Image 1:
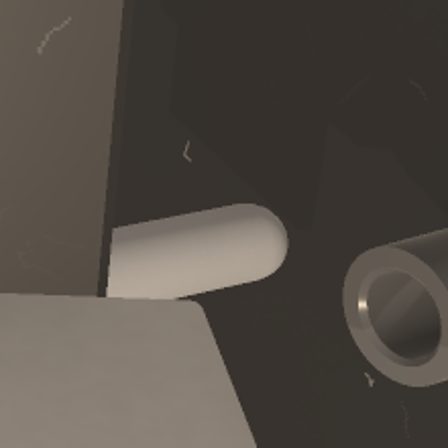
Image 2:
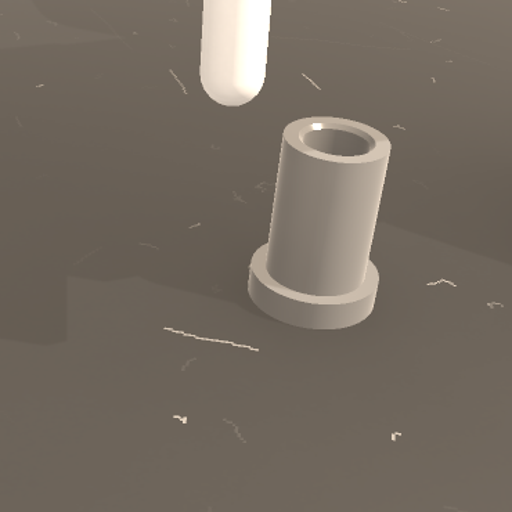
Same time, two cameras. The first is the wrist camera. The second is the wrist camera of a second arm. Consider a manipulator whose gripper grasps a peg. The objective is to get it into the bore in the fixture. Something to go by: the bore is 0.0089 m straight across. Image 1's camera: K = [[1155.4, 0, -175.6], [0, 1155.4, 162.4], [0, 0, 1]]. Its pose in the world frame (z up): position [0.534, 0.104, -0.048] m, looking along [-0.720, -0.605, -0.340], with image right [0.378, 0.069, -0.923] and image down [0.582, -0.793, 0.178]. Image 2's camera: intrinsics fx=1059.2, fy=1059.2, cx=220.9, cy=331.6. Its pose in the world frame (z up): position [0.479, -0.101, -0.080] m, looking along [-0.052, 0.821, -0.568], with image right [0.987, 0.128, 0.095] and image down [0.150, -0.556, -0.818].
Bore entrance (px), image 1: [398, 316]
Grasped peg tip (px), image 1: [277, 235]
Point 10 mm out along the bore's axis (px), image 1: [319, 339]
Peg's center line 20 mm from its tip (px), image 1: [116, 269]
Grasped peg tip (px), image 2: [230, 103]
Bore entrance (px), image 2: [337, 139]
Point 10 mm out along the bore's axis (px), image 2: [349, 64]
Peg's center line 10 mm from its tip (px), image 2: [235, 25]
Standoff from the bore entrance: 3.0 mm
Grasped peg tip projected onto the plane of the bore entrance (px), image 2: [228, 125]
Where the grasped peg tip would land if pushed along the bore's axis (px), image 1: [299, 230]
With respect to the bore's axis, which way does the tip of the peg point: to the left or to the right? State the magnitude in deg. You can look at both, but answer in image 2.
Right, 2°
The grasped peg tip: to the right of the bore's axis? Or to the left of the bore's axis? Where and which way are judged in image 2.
Left
